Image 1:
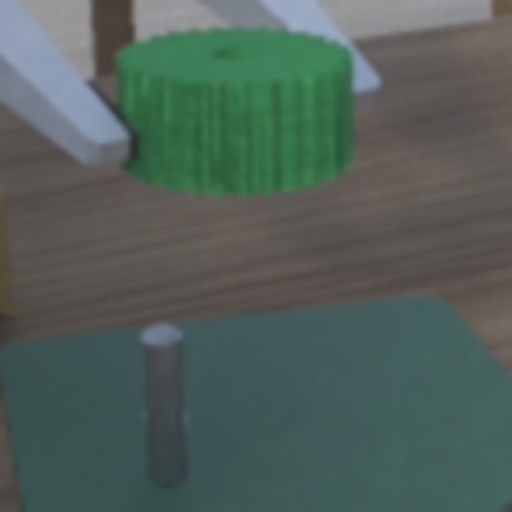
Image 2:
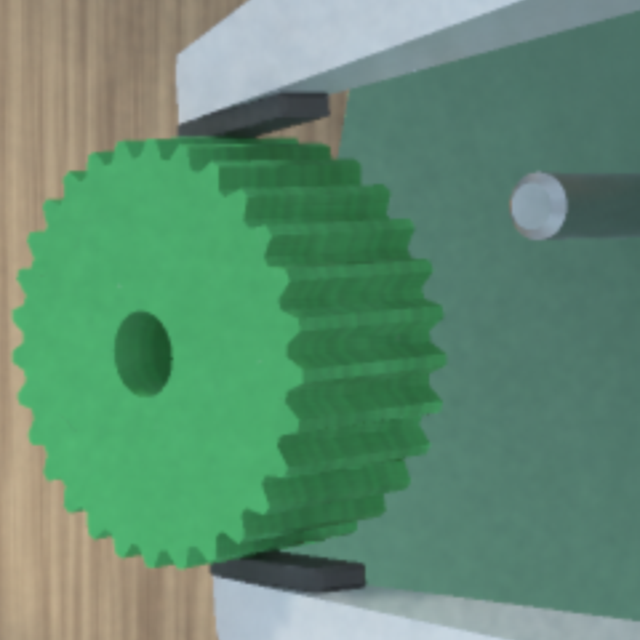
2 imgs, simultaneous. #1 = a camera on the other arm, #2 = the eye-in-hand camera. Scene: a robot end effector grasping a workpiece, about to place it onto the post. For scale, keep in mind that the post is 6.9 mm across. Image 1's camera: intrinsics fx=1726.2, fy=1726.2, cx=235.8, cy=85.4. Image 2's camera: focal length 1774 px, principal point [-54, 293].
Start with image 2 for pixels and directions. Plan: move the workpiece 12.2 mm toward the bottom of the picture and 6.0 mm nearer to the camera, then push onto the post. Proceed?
No. That move goes the wrong way. Shift the workpiece 12.2 mm toward the top of the picture and 6.0 mm nearer to the camera. Then guide it straight on.
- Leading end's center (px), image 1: [235, 158]
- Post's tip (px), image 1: [161, 330]
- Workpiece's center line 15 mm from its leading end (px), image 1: [234, 69]
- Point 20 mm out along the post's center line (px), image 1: [155, 218]
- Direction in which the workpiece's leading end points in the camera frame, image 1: [0.01, 0.96, 0.27]
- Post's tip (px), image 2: [531, 206]
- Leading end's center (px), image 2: [282, 340]
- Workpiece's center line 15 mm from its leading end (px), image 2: [164, 352]
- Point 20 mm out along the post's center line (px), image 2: [399, 206]
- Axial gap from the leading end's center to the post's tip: 30.0 mm
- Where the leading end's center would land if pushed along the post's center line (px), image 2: [486, 326]
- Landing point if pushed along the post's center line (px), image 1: [241, 327]
